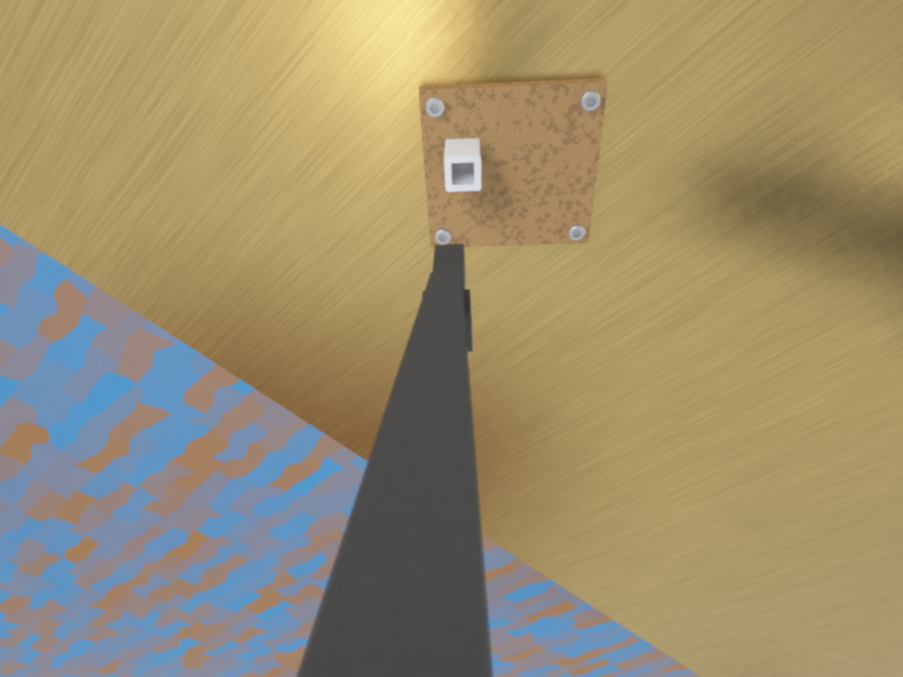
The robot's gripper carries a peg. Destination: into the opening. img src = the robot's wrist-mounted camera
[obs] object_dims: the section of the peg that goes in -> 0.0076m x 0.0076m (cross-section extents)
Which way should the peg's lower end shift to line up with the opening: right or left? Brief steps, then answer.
Leading end at (450, 256), opening at (462, 173)
Gap along the axis ≈ 56.9 mm
Pushed straight in, it lands at (454, 174)
Its miss has a component of 8.9 px left
Scale that way ≈ 2.9 px/mm
Offset = 8.9 / 2.9 = 3.1 mm
Answer: right
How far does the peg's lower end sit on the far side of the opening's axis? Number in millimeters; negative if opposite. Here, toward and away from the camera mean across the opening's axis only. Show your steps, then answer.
Leading end at (450, 256), opening at (462, 173)
Gap along the axis ≈ 56.9 mm
Pushed straight in, it lands at (454, 174)
Its miss has a component of 0.3 px to the far side
Scale that way ≈ 2.82 px/mm
Offset = 0.3 / 2.82 = 0.1 mm
Answer: +0.1
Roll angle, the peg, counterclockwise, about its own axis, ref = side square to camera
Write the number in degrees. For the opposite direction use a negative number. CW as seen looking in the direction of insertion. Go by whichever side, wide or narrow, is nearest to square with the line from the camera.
+6
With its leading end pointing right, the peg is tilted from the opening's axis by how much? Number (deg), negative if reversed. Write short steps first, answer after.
Leading end at (450, 256)
10 mm back along its center line: (449, 276)
If it were straight, that would be at (449, 276)
The difference has a component of 0.0 px right
At about 4.02 px/mm, that's 0.0 / 4.02 = 0.0 mm
Its back end leans asin(0.0 / 10) = 0° that way
Answer: 0
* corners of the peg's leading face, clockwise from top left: (436, 245), (462, 244), (463, 266), (438, 267)
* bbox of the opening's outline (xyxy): [450, 162, 474, 185]
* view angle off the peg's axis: 30°
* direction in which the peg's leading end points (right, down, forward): [0.02, -0.62, 0.79]
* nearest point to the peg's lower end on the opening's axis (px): (462, 256)
